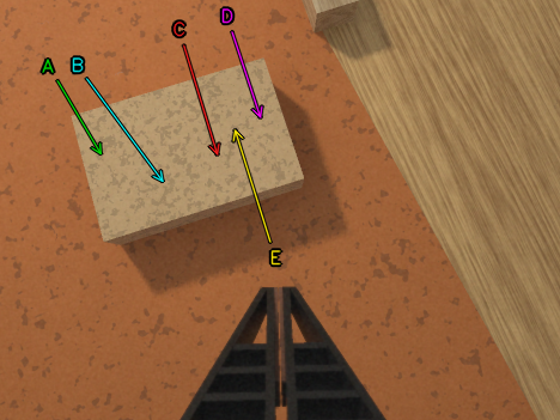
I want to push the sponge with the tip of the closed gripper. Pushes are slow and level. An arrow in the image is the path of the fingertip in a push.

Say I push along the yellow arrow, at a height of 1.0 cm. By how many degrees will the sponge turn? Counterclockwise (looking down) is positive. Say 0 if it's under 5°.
30
